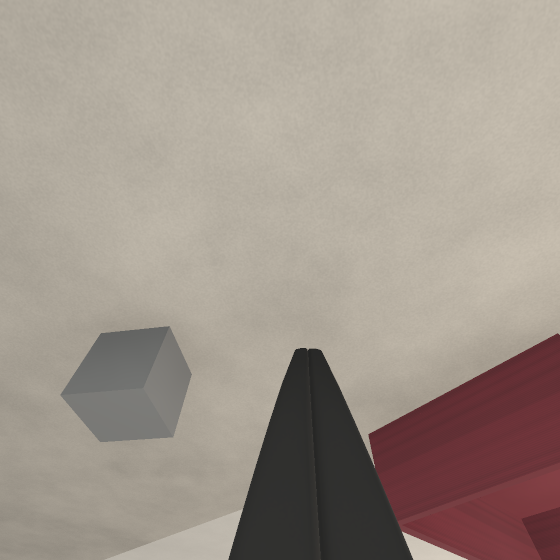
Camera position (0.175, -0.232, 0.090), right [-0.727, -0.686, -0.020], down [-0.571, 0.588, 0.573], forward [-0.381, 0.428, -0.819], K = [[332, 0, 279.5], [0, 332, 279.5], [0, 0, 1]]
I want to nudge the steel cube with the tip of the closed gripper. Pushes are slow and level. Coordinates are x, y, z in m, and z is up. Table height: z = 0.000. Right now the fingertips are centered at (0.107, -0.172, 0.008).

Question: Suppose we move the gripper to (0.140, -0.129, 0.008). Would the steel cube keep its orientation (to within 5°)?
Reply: Yes.

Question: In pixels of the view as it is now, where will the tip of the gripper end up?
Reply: (164, 368)

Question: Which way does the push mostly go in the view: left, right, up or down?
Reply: left

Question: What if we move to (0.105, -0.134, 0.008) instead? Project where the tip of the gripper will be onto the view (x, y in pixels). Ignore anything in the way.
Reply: (243, 402)

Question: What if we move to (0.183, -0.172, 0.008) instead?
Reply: (111, 220)
